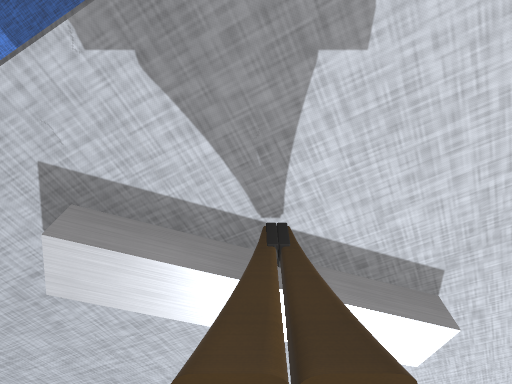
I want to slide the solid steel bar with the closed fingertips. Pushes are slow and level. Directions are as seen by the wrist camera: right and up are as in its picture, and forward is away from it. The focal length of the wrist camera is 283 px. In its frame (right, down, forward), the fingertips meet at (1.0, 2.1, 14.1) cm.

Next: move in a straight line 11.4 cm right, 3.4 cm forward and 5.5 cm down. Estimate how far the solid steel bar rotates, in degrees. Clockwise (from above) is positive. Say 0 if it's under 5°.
0

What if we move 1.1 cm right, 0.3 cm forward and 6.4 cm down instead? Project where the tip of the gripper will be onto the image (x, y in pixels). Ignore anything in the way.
(296, 357)

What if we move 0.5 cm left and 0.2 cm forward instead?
(266, 233)
